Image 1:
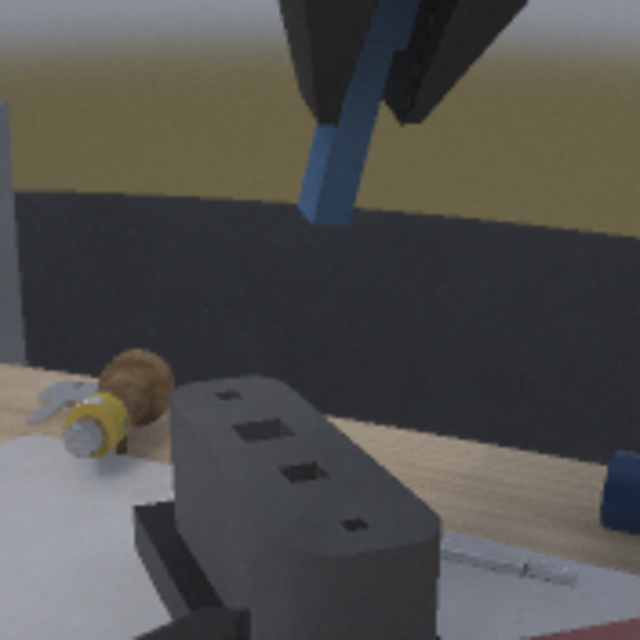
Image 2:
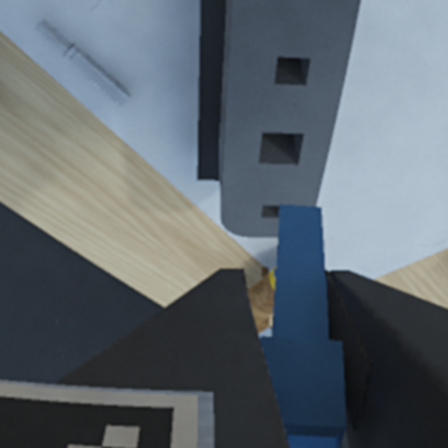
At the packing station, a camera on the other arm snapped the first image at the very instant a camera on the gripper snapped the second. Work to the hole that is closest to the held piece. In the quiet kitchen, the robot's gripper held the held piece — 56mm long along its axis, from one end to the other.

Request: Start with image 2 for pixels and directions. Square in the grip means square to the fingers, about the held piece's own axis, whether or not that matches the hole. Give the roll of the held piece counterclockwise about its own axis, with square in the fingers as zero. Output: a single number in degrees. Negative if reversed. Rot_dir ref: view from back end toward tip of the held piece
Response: 2
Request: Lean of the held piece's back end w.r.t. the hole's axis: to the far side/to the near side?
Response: Near side
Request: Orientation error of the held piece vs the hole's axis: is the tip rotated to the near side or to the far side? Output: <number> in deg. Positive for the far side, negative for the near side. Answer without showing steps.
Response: 16
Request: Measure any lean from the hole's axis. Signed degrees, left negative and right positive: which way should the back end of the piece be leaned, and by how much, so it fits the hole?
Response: +4°
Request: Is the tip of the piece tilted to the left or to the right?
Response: The tip is tilted to the right.
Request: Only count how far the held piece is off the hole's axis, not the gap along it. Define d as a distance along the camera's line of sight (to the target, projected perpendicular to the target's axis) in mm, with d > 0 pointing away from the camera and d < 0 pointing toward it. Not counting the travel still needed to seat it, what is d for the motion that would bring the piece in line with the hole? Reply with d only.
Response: 1
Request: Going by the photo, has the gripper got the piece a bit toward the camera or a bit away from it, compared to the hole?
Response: A bit toward the camera, 1 mm.
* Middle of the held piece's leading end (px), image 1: (322, 216)
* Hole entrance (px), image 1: (304, 472)
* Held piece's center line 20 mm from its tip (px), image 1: (344, 127)
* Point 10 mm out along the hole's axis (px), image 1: (303, 430)
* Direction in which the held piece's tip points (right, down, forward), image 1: [-0.23, 0.80, 0.56]
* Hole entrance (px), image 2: (292, 71)
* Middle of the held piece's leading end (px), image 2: (299, 222)
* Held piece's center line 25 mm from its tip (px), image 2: (298, 303)
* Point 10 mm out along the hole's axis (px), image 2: (296, 91)
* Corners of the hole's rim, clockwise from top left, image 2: (277, 56), (310, 58), (306, 85), (274, 84)
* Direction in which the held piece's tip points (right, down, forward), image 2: [0.14, -0.54, 0.83]
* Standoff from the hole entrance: 58 mm
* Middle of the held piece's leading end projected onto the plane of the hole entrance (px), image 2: (276, 70)
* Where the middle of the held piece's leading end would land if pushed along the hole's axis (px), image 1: (322, 469)
